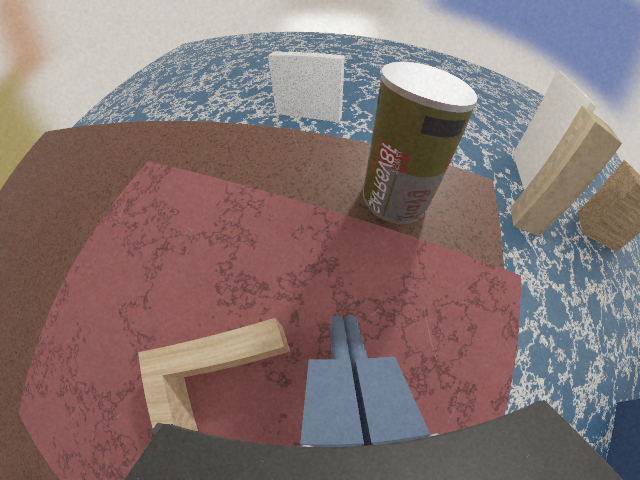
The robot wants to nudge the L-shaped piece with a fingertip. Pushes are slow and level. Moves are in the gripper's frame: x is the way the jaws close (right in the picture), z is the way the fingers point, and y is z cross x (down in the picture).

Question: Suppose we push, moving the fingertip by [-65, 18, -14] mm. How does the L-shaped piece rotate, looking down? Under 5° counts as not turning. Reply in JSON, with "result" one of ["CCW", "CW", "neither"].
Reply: {"result": "neither"}
